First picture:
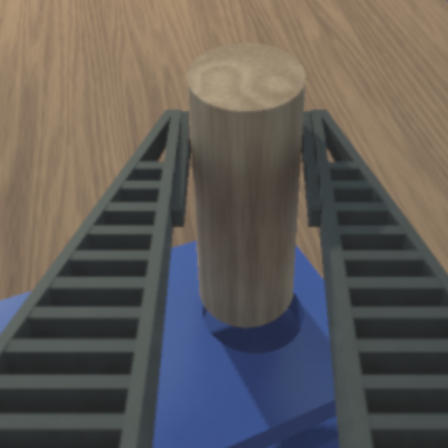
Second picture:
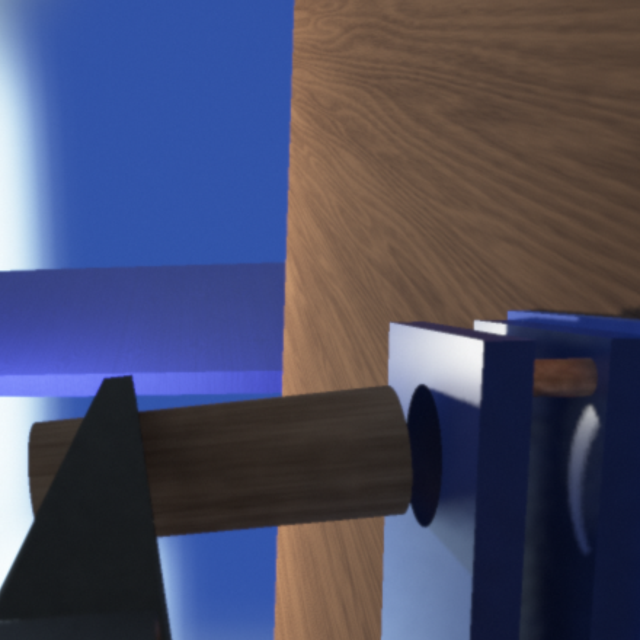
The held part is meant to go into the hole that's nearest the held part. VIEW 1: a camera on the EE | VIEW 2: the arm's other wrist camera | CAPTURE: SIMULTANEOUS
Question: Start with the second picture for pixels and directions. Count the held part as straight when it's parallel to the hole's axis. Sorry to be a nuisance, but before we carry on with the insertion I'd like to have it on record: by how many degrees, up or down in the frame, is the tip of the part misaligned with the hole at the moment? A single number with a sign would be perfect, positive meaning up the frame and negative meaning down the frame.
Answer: +5°

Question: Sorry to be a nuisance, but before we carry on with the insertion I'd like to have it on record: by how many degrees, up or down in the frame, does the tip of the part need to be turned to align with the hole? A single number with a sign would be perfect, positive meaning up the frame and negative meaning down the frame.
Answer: -5°

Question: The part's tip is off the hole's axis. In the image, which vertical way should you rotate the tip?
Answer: Down

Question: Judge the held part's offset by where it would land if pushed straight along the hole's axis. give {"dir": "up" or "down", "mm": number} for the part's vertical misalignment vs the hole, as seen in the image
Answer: {"dir": "up", "mm": 1}

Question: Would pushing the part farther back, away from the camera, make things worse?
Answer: Yes
